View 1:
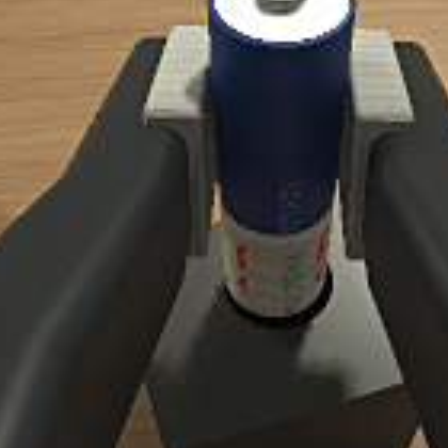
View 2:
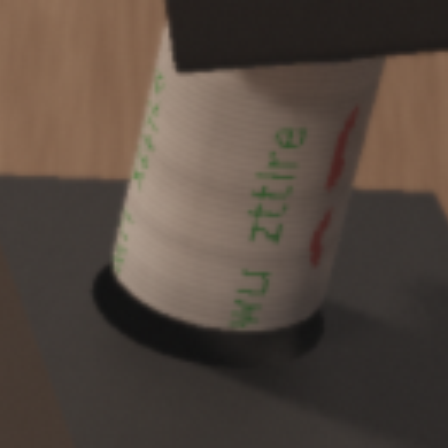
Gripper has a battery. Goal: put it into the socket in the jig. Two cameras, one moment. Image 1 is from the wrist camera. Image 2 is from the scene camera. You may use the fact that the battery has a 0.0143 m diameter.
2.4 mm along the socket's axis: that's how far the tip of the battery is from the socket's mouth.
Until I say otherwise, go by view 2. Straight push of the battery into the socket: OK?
Yes. It's lined up and straight, so push it straight in.
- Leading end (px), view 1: (275, 274)
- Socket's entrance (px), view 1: (278, 281)
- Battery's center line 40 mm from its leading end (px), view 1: (279, 71)
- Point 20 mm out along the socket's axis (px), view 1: (280, 199)
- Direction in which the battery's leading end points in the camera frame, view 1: [-0.03, 0.65, 0.76]
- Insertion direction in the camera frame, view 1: [-0.02, 0.65, 0.76]
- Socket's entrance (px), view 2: (207, 307)
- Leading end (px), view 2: (217, 281)
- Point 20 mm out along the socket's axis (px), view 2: (271, 43)
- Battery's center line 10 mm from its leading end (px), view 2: (248, 150)
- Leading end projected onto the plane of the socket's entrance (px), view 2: (209, 311)
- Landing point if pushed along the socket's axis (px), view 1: (274, 282)
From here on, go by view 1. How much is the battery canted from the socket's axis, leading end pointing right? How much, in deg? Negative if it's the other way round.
-0.2
